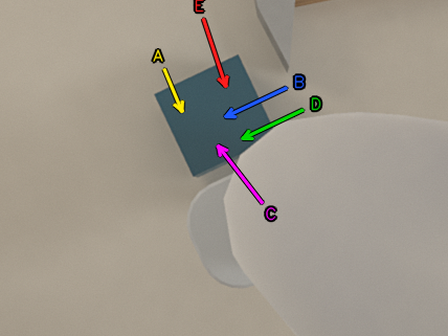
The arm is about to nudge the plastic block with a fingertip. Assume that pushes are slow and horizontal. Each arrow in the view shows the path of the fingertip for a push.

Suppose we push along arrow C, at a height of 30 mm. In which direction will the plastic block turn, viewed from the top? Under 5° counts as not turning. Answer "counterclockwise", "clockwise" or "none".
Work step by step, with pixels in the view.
The push goes from [262, 202] to [218, 146].
In the view, it goes mostly up.
The center of mass is at [217, 118].
The push's line passes left of the center of mass.
Pushing up, left of the center of mass, turns it clockwise.
Answer: clockwise
